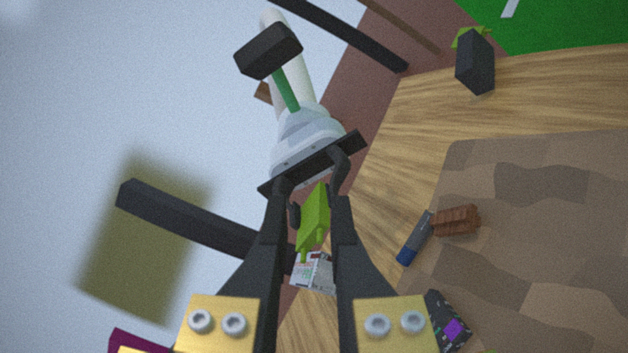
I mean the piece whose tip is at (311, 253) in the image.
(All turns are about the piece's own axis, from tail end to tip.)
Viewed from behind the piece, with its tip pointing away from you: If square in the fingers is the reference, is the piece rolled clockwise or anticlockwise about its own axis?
clockwise

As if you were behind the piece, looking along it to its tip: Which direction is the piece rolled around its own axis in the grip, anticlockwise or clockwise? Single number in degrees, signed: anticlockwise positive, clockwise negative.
-25.9

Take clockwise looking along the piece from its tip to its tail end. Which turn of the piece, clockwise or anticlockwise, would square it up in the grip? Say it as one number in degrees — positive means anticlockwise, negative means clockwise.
-25.9
